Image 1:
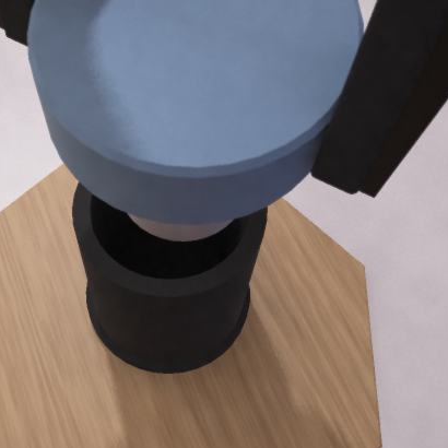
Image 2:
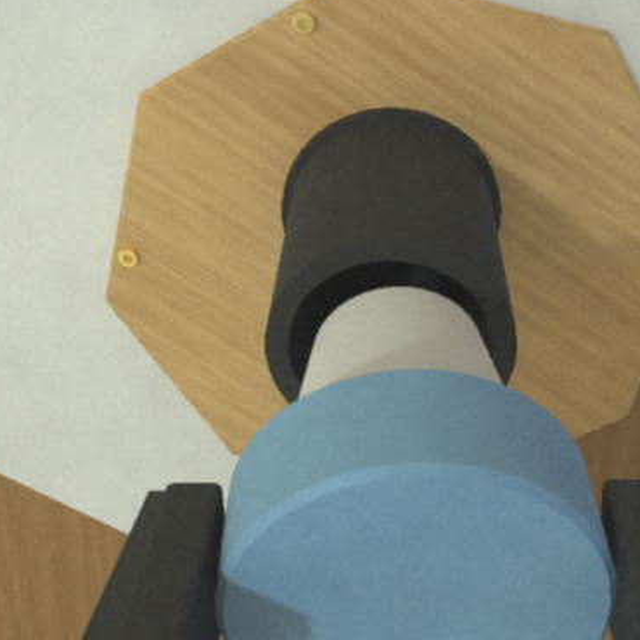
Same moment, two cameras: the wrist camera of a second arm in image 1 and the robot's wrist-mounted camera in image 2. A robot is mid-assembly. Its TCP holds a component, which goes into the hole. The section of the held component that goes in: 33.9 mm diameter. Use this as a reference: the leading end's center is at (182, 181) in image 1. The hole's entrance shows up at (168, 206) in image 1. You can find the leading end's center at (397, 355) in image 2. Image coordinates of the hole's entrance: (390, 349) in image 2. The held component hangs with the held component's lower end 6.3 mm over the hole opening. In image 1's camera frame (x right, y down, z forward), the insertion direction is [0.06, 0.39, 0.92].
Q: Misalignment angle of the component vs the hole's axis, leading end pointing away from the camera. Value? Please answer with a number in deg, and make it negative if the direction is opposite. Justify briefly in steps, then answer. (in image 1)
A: If it were straight, the component would be seen about 33° from end-on
It's seen about 28° from end-on
Its back end leans 33 - 28 = 5° nearer to the camera, so its leading end points further from the camera
Final answer: +5

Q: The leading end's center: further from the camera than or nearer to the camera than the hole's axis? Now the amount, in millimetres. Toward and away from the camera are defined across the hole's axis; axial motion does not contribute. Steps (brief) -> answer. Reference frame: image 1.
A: Image 1: leading end at (182, 181), hole at (168, 206)
Image 2: leading end at (397, 355), hole at (390, 349)
Let g be the gap along the axis, d the offset away from image 1's camera, and s the offset to the right in image 1
s ≈ 2.7 mm
In image 1 it looks 5.2 mm out along the axis: 0.51 g + 0.86 d - 0.02 s = 5.2
In image 2 it looks 1.0 mm out along the axis: 0.59 g - 0.7 d - 0.4 s = 1.0
Solving: g = 6.3 mm, d = 2.4 mm
Final answer: 2.4 mm further
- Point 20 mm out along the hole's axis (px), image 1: (169, 152)
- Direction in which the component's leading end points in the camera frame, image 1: [0.06, 0.32, 0.95]
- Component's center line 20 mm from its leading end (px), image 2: (404, 449)
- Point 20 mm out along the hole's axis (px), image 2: (390, 431)
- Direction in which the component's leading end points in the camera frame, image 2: [-0.02, -0.47, 0.88]
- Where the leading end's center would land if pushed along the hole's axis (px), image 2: (397, 332)
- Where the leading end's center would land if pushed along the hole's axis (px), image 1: (181, 197)
